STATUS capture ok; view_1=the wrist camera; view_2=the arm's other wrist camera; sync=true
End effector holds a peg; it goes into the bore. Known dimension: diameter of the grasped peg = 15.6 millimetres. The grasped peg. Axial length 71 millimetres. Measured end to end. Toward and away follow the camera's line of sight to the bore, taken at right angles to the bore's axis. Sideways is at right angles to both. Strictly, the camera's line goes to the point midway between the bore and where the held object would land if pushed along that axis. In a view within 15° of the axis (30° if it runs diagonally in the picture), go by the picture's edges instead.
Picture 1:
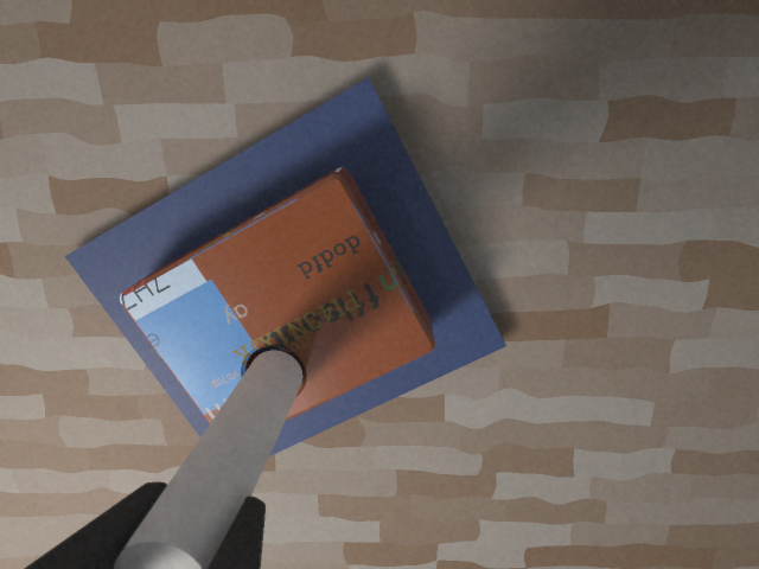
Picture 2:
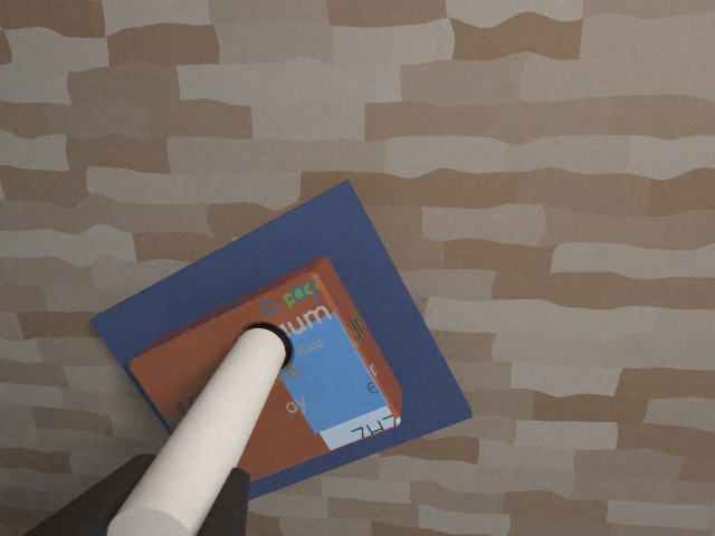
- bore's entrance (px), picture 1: [273, 374]
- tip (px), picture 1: [276, 374]
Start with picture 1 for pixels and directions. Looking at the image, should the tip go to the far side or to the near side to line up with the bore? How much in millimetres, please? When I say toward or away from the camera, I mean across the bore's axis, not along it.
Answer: far side, 1 mm
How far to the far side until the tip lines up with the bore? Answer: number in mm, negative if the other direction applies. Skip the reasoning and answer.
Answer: 1
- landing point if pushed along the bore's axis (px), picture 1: [276, 373]
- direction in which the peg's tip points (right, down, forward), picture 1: [0.08, -0.30, 0.95]
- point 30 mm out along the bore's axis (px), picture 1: [246, 434]
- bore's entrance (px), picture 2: [263, 350]
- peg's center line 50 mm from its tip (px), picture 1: [210, 492]
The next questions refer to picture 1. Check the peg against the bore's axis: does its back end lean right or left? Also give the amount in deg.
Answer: left, 3 degrees
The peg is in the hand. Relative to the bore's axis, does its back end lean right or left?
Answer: left
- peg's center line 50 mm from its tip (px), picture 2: [198, 461]
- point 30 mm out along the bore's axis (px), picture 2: [227, 404]
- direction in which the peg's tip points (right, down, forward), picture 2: [0.08, -0.30, 0.95]
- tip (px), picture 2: [260, 351]
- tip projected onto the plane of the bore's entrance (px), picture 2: [261, 350]
